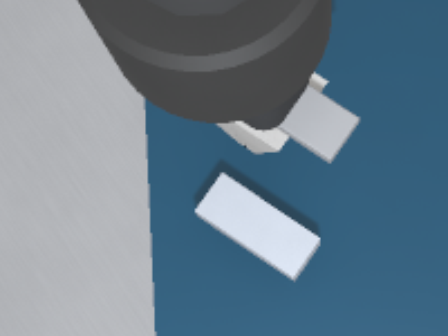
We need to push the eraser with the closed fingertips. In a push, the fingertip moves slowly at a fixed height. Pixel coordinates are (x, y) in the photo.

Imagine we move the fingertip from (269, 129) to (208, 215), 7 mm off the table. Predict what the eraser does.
It slides, and turns counterclockwise by about 40° (seen from above).
